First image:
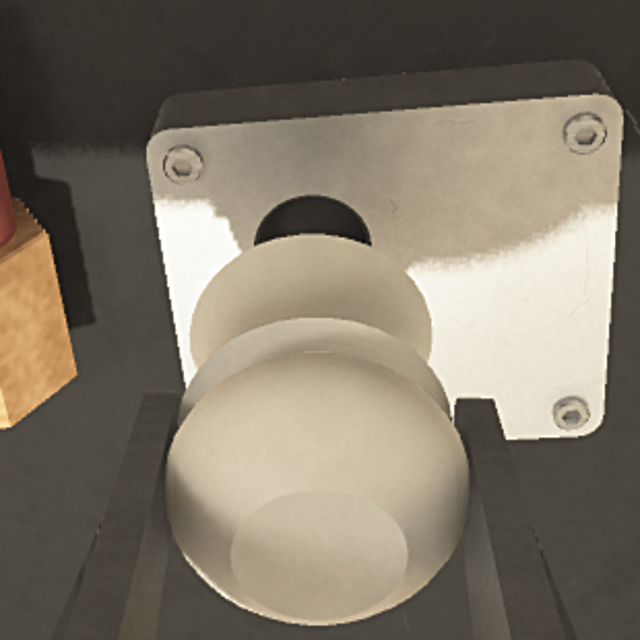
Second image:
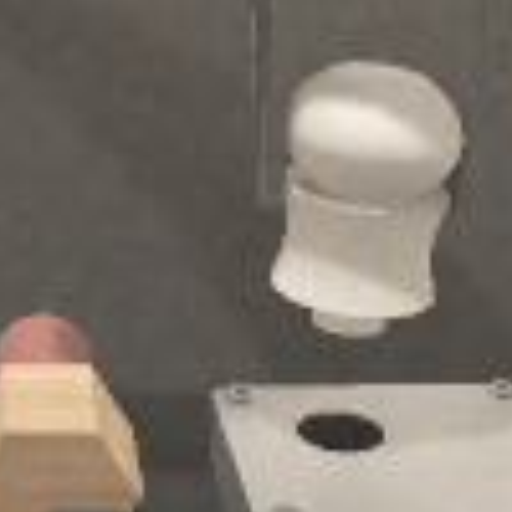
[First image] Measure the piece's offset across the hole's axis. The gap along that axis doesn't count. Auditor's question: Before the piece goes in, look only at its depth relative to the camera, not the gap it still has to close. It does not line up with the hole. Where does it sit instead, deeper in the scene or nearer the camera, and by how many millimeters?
Nearer the camera, 2.4 mm

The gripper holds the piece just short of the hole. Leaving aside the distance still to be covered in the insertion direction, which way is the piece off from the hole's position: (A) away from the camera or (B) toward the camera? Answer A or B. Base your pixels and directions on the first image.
B

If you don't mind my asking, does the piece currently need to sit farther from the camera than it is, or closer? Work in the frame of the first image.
farther

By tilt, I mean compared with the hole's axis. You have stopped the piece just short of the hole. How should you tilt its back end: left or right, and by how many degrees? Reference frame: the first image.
Left, 2°

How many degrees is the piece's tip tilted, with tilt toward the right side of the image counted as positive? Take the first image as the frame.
-2°
